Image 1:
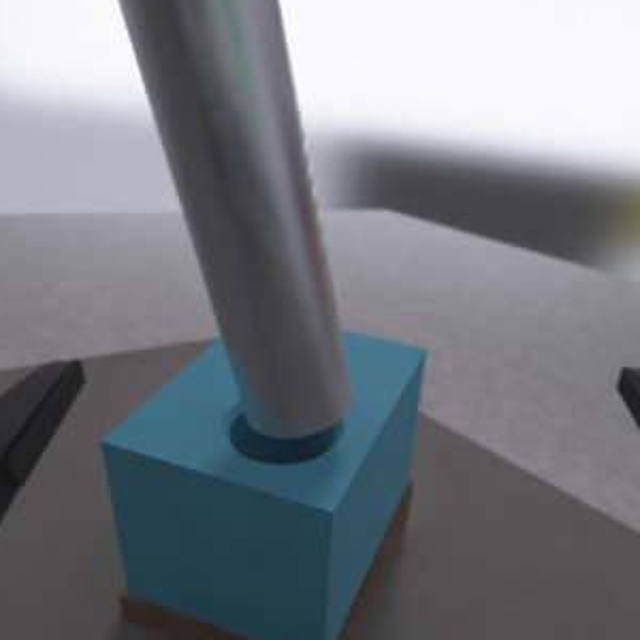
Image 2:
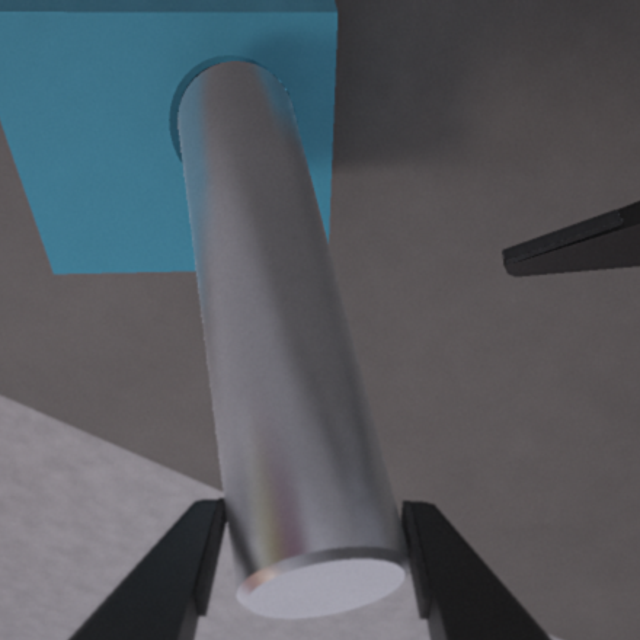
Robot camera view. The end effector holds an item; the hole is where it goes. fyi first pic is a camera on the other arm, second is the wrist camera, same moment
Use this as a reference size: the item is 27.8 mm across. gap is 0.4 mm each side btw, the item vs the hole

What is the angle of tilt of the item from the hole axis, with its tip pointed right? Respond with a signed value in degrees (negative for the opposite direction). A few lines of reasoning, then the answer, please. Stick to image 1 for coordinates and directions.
Tip at (300, 406)
50 mm back along its center line: (254, 220)
If it were straight, that would be at (304, 214)
The difference has a component of 50.0 px left
At about 4.72 px/mm, that's 50.0 / 4.72 = 10.6 mm
Its rear end leans asin(10.6 / 50) = 12° that way, so its tip points right
Final answer: 12
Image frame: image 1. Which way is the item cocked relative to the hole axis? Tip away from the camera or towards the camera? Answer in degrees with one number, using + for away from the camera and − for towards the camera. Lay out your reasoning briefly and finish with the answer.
If it were straight, the item would be seen about 55° from end-on
It's seen about 54° from end-on
Its rear end leans 55 - 54 = 1° towards the camera, so its tip points away from the camera
Final answer: 1
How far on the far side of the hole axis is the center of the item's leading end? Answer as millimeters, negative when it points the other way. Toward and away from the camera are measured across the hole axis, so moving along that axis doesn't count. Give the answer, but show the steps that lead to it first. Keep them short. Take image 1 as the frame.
Image 1: tip at (300, 406), hole at (282, 425)
Image 2: tip at (236, 121), hole at (234, 131)
Let g be the gap along the axis, d the offset away from image 1's camera, and s the offset to the right in image 1
s ≈ 4.5 mm
In image 1 it looks 4.7 mm out along the axis: 0.8 g + 0.59 d - 0.01 s = 4.7
In image 2 it looks 0.4 mm across the axis (right is positive): -0.86 d - 0.51 s = 0.4
Solving: g = 8.2 mm, d = -3.1 mm
Final answer: -3.1
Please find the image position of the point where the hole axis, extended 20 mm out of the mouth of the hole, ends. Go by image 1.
(283, 360)
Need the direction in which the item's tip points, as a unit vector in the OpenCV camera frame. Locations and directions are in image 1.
[0.15, 0.81, 0.57]
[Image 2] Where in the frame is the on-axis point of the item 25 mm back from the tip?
(249, 190)
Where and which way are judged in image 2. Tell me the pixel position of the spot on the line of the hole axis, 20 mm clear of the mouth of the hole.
(233, 168)
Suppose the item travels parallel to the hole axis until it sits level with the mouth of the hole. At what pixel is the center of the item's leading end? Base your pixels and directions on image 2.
(236, 108)
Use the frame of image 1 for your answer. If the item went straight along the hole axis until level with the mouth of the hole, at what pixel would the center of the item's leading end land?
(299, 432)
